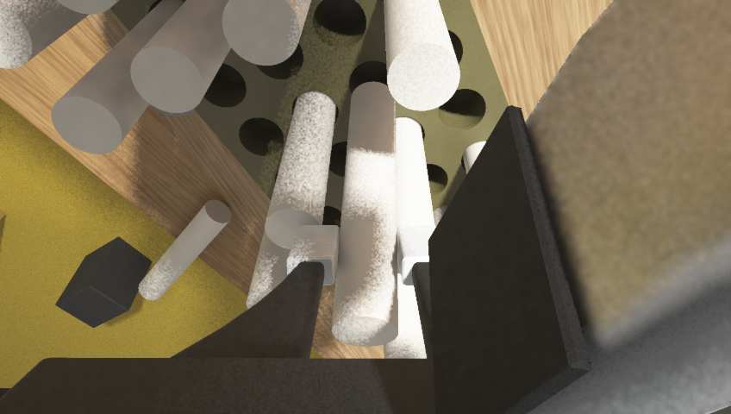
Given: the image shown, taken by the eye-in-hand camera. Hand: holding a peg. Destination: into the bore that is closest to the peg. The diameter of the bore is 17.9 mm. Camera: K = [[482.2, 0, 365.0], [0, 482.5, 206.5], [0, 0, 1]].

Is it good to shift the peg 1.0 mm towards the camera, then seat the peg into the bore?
Not yet. Tilt the peg's tail end 9° towards the camera, pivoting on its tip. Then make that move, and guide it straight in.
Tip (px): [373, 100]
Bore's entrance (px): [373, 84]
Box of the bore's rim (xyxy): [349, 60, 397, 106]
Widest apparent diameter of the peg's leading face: 45 px
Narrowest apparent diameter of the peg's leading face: 36 px
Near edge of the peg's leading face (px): [373, 81]
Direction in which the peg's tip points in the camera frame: [0.03, -0.76, 0.64]
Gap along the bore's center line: 10.5 mm
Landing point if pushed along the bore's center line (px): [373, 86]
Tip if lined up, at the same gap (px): [373, 97]
